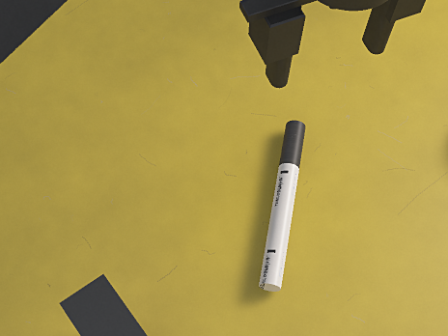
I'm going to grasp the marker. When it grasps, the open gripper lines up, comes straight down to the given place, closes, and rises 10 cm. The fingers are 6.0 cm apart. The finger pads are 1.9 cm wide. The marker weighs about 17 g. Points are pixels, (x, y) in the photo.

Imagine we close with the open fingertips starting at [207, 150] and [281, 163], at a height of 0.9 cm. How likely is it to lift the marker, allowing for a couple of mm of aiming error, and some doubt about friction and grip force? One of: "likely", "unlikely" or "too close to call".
unlikely
